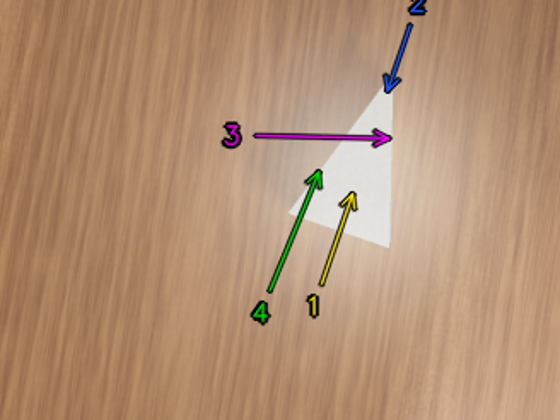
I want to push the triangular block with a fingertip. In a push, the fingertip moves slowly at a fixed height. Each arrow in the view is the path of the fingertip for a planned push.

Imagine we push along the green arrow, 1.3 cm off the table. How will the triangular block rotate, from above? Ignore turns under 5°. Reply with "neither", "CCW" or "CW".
CW

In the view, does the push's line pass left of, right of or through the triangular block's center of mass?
Left of it

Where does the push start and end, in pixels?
From [269, 291] to [318, 172]
